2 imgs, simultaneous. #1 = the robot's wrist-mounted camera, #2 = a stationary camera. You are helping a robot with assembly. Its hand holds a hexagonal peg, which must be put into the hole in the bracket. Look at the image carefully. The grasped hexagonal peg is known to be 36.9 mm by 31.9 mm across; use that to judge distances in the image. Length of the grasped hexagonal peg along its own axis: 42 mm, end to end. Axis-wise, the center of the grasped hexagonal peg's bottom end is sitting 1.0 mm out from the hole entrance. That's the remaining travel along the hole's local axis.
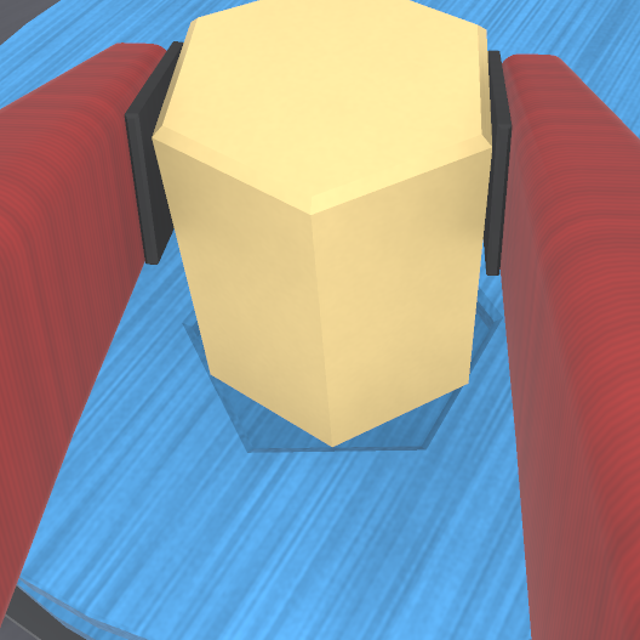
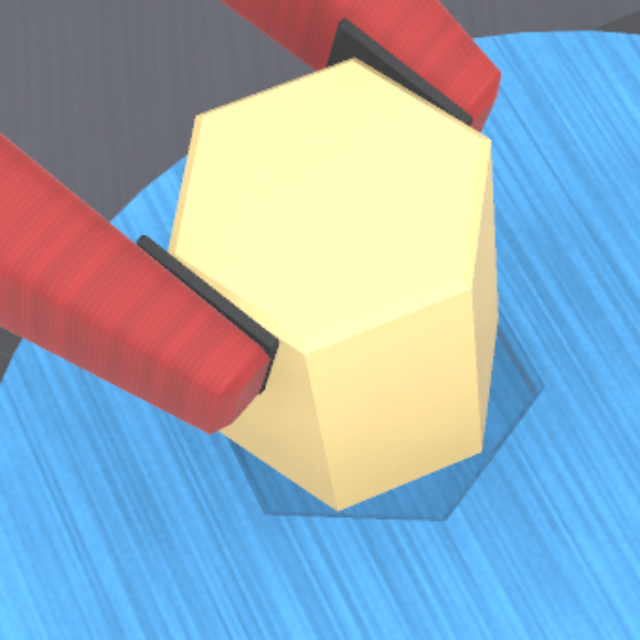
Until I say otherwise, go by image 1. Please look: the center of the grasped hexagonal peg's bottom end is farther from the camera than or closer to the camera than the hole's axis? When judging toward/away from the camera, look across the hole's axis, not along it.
closer
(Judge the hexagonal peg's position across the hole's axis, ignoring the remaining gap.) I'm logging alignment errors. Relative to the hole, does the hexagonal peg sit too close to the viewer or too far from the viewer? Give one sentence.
It sits too close to the viewer.
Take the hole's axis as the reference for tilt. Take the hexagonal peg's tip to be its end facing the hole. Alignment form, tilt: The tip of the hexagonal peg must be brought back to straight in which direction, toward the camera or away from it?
The tip must be brought back 2.5° away from the camera.
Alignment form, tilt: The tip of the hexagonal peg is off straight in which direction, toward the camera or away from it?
The tip is off straight by 2.5° toward the camera.
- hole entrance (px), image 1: (342, 319)
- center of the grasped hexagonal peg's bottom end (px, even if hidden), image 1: (345, 322)
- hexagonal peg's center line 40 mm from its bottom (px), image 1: (330, 86)
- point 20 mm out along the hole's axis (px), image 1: (331, 224)
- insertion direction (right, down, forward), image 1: [0.02, 0.68, 0.73]
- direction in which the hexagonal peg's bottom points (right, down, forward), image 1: [0.00, 0.72, 0.70]
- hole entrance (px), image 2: (370, 380)
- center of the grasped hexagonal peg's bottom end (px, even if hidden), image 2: (359, 375)
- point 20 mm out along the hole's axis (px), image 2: (353, 294)
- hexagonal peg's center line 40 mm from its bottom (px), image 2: (331, 204)
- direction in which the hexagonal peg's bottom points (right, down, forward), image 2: [-0.01, 0.49, 0.87]
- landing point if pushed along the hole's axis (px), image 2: (360, 379)
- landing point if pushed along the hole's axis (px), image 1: (345, 326)
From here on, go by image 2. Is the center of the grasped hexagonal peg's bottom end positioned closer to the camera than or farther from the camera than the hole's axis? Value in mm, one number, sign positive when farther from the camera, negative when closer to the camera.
0.4
